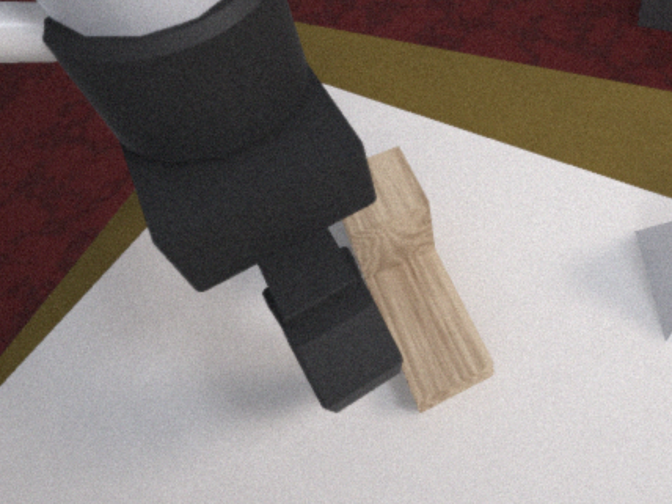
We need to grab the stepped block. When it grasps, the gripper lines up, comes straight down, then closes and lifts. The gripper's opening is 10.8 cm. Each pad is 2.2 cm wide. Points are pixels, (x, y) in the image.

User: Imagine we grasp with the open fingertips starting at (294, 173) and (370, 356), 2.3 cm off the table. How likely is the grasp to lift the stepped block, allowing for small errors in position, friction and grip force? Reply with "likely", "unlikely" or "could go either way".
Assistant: could go either way
